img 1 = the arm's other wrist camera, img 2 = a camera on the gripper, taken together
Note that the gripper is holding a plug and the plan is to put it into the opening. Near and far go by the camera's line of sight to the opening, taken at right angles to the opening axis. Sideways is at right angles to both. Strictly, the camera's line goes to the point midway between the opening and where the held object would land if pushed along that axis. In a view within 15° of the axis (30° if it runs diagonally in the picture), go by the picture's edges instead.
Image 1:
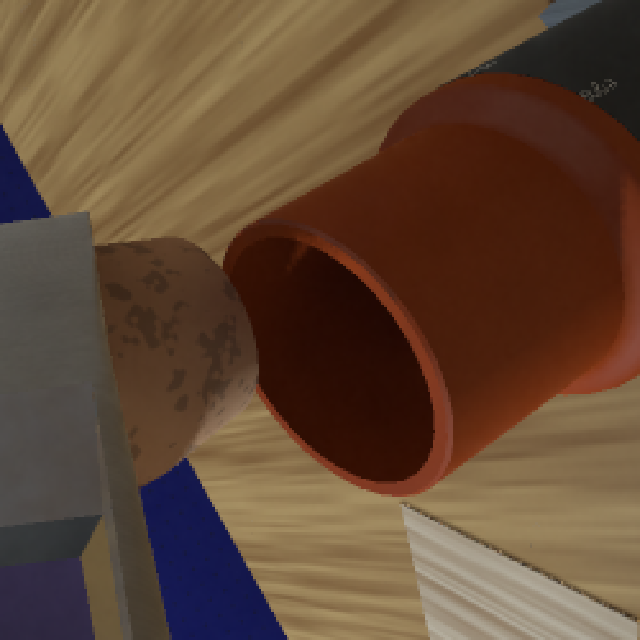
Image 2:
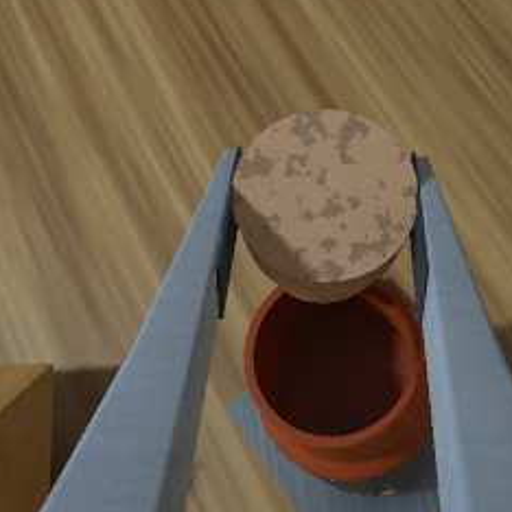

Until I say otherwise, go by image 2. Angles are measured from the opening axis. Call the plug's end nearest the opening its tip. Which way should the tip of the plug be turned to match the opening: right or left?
Right

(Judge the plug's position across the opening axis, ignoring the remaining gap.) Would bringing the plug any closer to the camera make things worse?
No

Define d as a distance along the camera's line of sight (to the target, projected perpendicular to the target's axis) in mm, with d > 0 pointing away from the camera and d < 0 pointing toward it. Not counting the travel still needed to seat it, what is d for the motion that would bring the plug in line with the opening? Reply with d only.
-20.6

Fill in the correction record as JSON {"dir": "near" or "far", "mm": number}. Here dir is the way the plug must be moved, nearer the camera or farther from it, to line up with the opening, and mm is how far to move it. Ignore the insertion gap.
{"dir": "near", "mm": 20.6}
